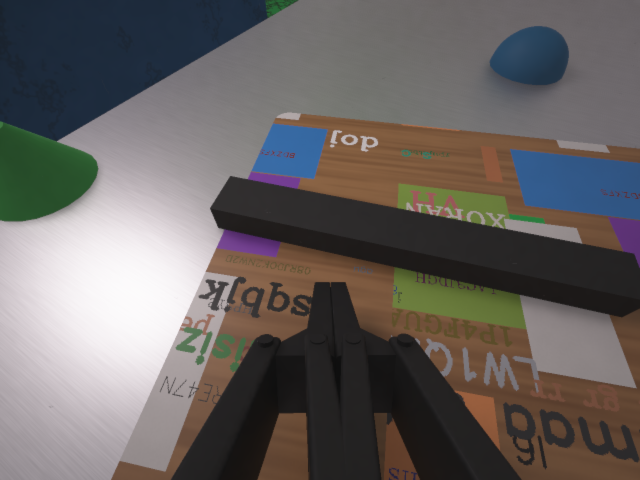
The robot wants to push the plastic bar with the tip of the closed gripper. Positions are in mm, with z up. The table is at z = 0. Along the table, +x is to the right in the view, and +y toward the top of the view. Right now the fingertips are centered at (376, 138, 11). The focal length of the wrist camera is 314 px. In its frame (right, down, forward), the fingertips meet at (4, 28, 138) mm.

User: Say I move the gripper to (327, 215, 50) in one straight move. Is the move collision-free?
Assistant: Yes

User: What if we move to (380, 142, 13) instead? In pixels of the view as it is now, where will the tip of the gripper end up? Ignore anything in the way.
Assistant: (339, 293)

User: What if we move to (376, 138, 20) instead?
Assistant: (330, 294)

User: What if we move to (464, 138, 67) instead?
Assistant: (633, 221)

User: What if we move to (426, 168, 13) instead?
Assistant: (430, 243)
